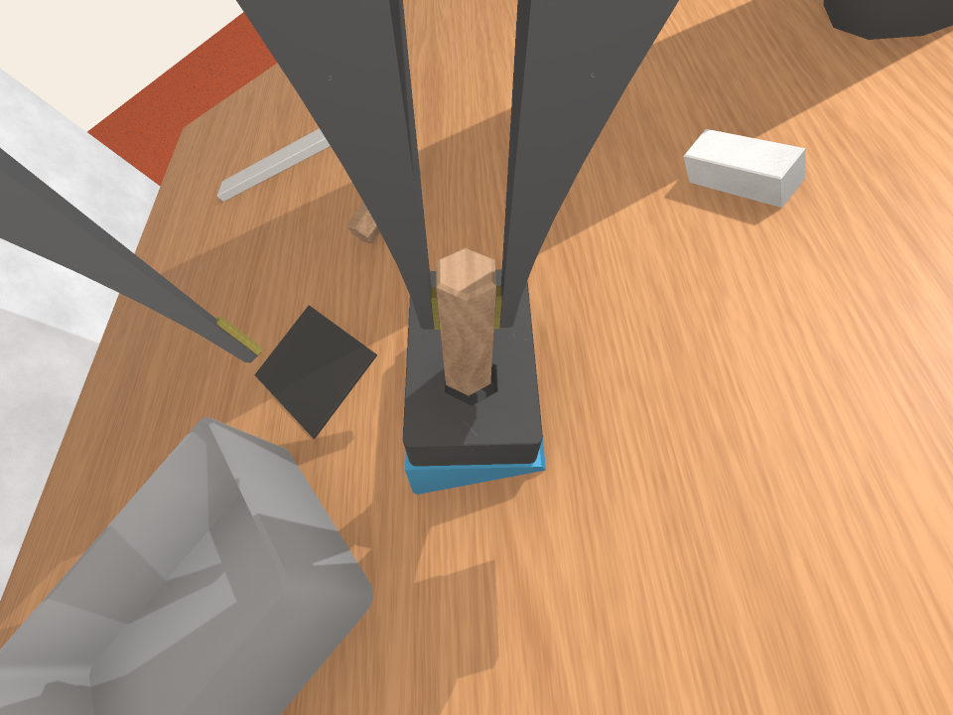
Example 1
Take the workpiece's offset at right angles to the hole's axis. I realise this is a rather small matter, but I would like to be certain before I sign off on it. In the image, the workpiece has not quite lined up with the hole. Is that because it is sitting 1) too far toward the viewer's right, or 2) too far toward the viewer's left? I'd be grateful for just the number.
2
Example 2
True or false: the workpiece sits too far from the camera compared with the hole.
True
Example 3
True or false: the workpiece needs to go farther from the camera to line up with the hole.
False
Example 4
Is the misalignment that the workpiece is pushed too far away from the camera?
Yes
